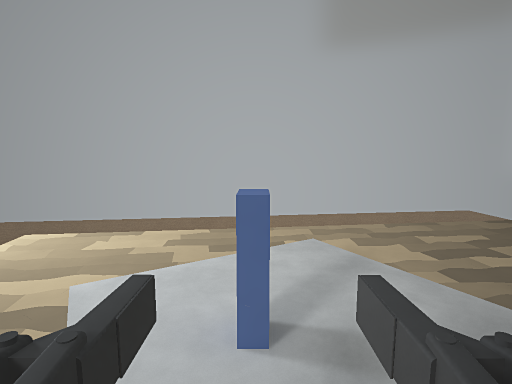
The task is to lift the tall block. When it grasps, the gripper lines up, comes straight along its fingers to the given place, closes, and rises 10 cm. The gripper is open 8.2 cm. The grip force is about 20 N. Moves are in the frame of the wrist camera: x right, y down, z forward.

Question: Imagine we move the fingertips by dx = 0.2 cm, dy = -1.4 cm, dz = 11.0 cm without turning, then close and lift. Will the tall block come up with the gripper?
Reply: Yes

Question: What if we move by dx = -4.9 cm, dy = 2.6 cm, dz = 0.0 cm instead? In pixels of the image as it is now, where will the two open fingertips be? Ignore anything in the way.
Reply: [35, 361] and [236, 361]

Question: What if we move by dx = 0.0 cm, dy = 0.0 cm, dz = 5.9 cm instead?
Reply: [189, 262] and [324, 262]
